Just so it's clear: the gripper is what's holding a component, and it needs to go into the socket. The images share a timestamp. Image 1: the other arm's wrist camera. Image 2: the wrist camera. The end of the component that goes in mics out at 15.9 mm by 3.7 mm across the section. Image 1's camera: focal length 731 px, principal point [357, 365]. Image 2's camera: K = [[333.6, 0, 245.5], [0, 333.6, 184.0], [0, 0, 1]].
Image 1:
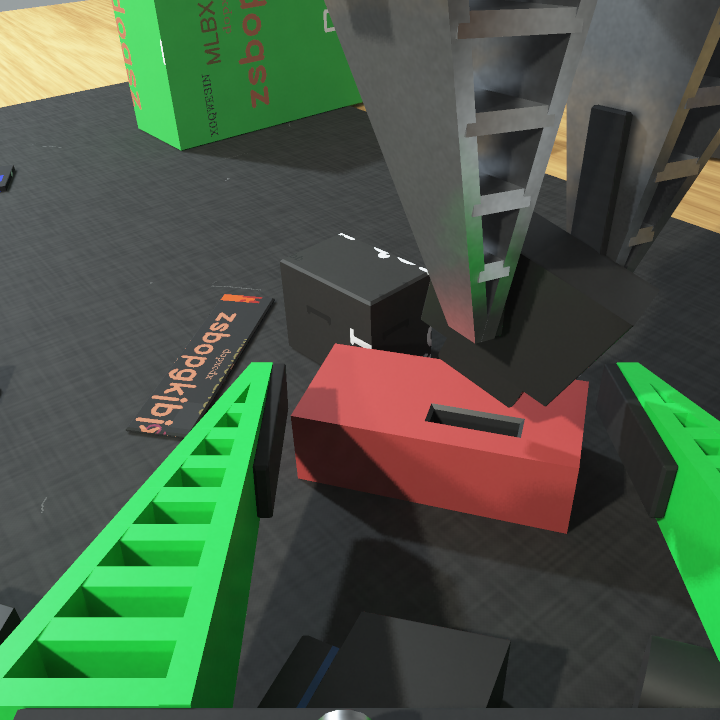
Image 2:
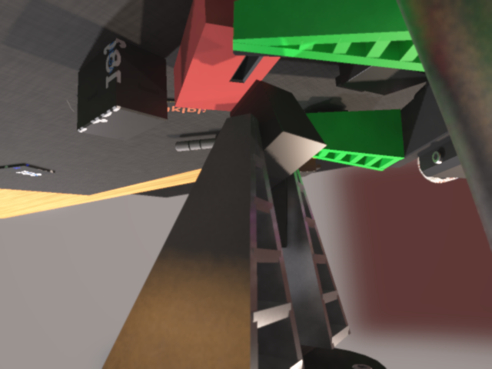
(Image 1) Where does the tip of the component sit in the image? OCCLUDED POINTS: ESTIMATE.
[477, 378]
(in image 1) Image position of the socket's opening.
[474, 419]
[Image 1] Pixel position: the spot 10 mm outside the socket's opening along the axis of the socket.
[477, 376]
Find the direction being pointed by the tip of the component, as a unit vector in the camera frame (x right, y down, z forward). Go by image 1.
[-0.31, 0.70, 0.64]
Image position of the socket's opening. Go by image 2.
[245, 69]
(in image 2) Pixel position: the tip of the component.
[247, 97]
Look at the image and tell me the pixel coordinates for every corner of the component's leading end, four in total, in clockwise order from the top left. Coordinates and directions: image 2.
[256, 79], [265, 82], [239, 114], [230, 111]
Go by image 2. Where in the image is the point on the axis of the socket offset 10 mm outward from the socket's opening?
[247, 99]
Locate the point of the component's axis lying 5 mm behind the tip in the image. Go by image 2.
[250, 109]
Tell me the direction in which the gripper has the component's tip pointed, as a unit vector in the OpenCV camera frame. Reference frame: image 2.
[-0.19, -0.85, 0.49]
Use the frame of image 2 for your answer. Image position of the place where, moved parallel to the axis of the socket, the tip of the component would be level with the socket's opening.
[245, 69]
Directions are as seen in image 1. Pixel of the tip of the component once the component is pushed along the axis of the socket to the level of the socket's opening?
[474, 420]
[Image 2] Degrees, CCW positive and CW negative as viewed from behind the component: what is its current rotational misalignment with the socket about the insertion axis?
-16.5°
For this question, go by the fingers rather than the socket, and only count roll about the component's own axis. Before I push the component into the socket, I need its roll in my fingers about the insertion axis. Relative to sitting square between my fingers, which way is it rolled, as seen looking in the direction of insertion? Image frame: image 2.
Counterclockwise
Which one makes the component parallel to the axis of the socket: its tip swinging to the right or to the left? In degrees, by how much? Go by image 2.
right, 7.8°
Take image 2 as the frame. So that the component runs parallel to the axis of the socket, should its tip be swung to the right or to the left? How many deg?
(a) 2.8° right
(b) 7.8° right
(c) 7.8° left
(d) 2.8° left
b
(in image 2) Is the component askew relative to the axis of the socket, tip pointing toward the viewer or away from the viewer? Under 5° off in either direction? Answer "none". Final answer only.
away
